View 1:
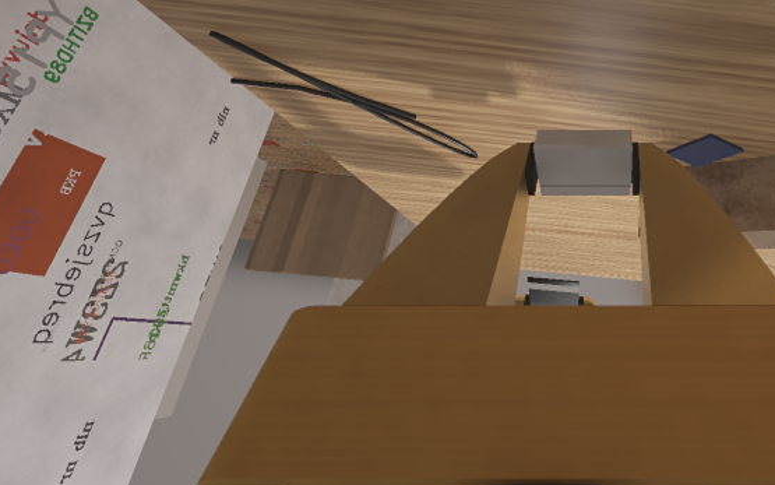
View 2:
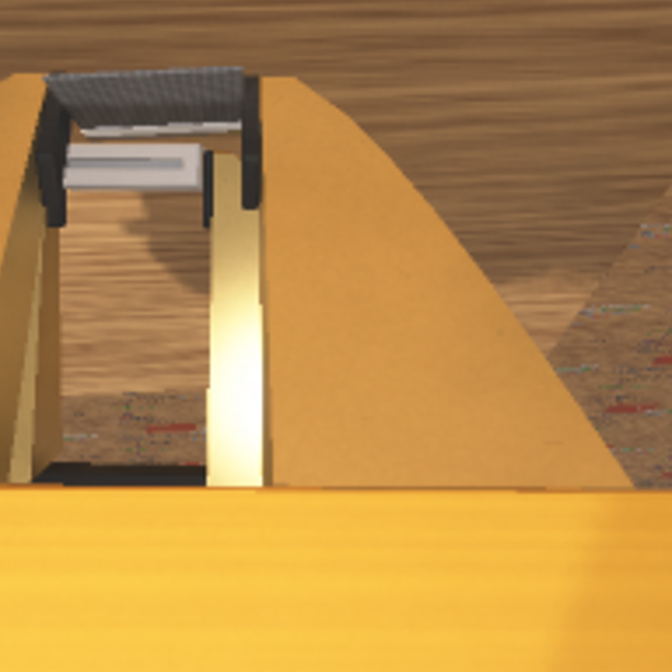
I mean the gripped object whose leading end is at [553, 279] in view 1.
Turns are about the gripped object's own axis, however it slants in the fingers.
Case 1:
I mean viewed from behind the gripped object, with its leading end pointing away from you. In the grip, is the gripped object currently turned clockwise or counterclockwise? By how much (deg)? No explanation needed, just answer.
Counterclockwise, 3°

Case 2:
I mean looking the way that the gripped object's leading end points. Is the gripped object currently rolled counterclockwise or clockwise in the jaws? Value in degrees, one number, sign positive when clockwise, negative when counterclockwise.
-3

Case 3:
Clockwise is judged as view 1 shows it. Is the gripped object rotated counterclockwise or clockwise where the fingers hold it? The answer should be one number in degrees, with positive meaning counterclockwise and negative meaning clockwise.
-3

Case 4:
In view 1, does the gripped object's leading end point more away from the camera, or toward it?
Toward
